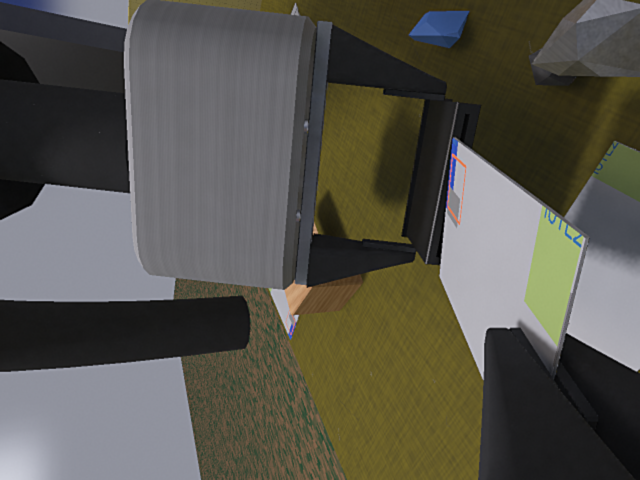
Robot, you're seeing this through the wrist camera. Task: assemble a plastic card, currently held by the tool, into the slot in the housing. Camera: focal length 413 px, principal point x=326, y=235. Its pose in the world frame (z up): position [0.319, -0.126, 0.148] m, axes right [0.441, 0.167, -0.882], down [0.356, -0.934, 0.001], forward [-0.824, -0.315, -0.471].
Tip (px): x=446, y=211
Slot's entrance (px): x=451, y=189
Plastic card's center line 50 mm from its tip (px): x=489, y=277
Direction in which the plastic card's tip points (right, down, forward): [0.05, -0.39, 0.92]
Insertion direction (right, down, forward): [-0.03, -0.32, 0.95]
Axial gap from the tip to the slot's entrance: 4.9 mm
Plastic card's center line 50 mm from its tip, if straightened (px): x=507, y=264
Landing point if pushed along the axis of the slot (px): x=442, y=208
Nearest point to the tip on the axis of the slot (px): x=456, y=192
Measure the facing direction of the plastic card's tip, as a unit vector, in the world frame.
[-0.88, 0.09, -0.47]
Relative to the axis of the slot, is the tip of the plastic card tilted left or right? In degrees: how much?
Right, 5 degrees
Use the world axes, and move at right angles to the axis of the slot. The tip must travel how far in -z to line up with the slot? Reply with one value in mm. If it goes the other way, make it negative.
+1.4
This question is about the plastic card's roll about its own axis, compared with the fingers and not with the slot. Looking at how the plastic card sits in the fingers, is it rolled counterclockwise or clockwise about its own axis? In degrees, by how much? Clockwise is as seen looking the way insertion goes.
0 degrees
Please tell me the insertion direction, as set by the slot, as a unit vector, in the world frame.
[-0.91, 0.00, -0.42]
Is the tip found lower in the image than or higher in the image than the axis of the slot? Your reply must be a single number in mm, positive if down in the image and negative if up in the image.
+7.1
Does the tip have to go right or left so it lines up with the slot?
Right
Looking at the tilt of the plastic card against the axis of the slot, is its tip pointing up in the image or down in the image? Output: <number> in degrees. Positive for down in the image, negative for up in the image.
-4
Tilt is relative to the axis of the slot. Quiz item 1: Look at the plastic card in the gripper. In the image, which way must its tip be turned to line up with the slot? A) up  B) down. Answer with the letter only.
B
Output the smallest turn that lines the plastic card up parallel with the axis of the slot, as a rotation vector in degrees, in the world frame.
[-2, 4, 5]
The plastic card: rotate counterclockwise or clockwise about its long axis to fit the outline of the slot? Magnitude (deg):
Clockwise, 7 degrees
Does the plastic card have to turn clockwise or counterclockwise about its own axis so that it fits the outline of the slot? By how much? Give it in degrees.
Clockwise, 7 degrees
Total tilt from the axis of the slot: 6 degrees
